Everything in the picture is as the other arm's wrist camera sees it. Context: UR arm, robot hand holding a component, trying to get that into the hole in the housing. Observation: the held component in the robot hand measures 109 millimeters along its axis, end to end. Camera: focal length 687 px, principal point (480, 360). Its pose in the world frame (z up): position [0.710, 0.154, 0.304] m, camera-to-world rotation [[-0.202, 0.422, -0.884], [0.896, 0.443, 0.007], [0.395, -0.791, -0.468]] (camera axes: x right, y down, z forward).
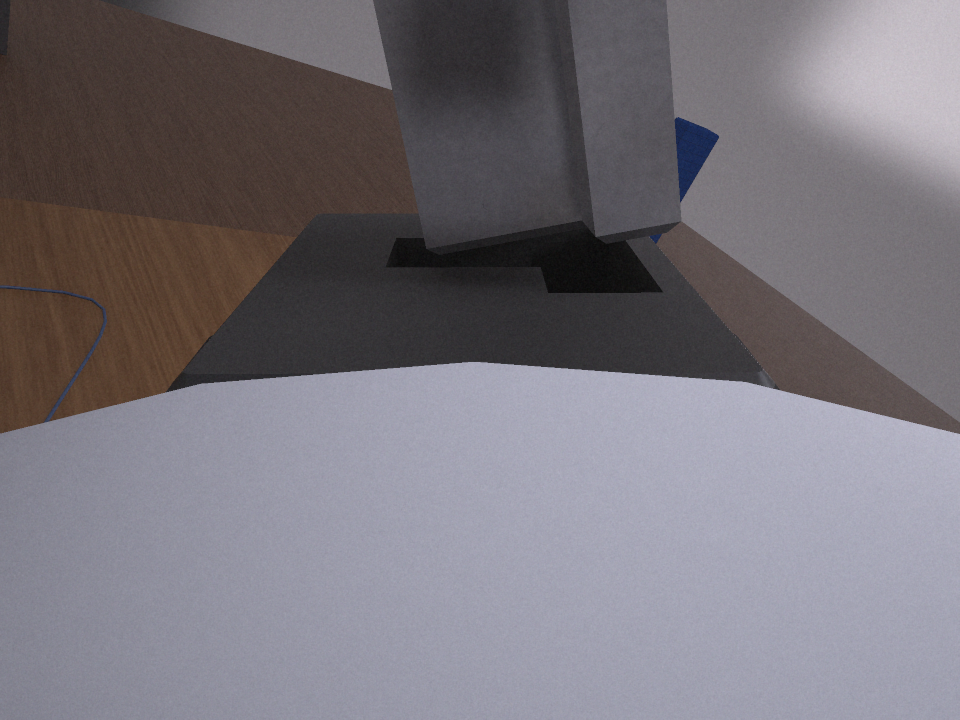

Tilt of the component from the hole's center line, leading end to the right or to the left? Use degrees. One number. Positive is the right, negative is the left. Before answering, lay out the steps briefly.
Leading end at (539, 229)
20 mm back along its center line: (511, 47)
If it were straight, that would be at (546, 43)
The difference has a component of 34.3 px to the left
At about 9.41 px/mm, that's 34.3 / 9.41 = 3.6 mm
Its back end leans asin(3.6 / 20) = 10° that way, so its leading end points to the right
Answer: 10
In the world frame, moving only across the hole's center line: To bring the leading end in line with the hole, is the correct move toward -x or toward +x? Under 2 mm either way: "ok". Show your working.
Move to the right ≈ -3.1 mm, along [-0.13, 0.91, 0.40]
Move away from the viewer ≈ 1.1 mm, along [-0.99, -0.12, -0.05]
x: -3.1 × -0.13 + 1.1 × -0.99 = -0.7 mm
Answer: ok
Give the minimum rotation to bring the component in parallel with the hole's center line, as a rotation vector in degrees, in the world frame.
[-11, 1, 0]
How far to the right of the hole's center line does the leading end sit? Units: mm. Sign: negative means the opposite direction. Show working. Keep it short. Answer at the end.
Leading end at (539, 229), hole at (512, 251)
Gap along the axis ≈ 3.0 mm
Pushed straight in, it lands at (538, 254)
Its miss has a component of 25.7 px to the right
Scale that way ≈ 8.27 px/mm
Offset = 25.7 / 8.27 = 3.1 mm
Answer: 3.1
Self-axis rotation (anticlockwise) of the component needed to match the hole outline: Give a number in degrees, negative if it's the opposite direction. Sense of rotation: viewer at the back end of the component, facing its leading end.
-1
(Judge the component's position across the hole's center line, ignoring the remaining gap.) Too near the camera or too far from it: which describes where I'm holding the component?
Too near the camera.
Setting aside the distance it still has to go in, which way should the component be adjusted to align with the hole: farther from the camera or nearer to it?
Farther
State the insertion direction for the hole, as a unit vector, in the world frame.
[0.00, 0.40, -0.92]
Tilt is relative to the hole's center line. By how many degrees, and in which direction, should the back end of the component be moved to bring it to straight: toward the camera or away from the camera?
2°, toward the camera
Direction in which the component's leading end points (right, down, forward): [0.18, 0.91, 0.38]
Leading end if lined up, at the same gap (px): (513, 226)
